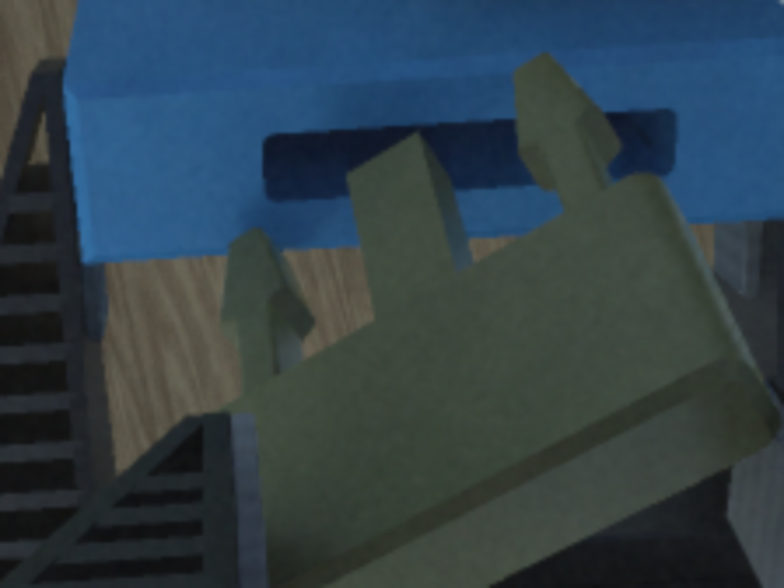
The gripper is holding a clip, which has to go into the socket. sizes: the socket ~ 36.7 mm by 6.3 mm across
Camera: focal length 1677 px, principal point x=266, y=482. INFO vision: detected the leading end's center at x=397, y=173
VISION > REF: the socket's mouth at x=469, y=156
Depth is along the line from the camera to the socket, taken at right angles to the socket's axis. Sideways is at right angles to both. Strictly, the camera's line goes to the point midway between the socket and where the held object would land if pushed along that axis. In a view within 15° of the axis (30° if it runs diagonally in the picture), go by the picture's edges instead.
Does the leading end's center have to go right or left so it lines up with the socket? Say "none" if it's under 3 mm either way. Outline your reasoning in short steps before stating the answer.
Leading end at x=397, y=173, socket at x=469, y=156
Gap along the axis ≈ 3.2 mm
Pushed straight in, it lands at x=393, y=160
Its miss has a component of 73.3 px left
Scale that way ≈ 11.47 px/mm
Offset = 73.3 / 11.47 = 6.4 mm
So: Right
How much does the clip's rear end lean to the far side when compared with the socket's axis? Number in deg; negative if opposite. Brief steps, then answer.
If it were straight, the clip would be seen about 22° from end-on
It's seen about 32° from end-on
Its rear end leans 32 - 22 = 10° to the far side, so its leading end points to the near side
So: 10
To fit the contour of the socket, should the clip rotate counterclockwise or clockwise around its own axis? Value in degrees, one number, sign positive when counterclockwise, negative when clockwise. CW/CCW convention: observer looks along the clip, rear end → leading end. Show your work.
Across its leading end, its midline runs from x=243, y=265 to x=563, y=74
Matched to the socket, that would run from x=211, y=186 to x=582, y=160
So it's rolled about 31° counterclockwise
So: -31
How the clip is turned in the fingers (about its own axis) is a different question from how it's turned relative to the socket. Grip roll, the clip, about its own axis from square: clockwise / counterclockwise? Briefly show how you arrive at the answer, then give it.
Across its leading end, its midline runs from x=243, y=265 to x=563, y=74
Square in the fingers, that would run from x=211, y=186 to x=582, y=160
So it's rolled about 31° counterclockwise
So: Counterclockwise
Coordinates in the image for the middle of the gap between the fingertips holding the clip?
x=496, y=464
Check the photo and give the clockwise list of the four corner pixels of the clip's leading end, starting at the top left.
x=225, y=244, x=548, y=49, x=578, y=99, x=260, y=286
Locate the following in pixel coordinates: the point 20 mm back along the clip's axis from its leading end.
x=429, y=306
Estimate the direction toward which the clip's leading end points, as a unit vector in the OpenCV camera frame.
[-0.07, -0.65, 0.75]
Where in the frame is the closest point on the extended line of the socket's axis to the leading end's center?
x=475, y=168
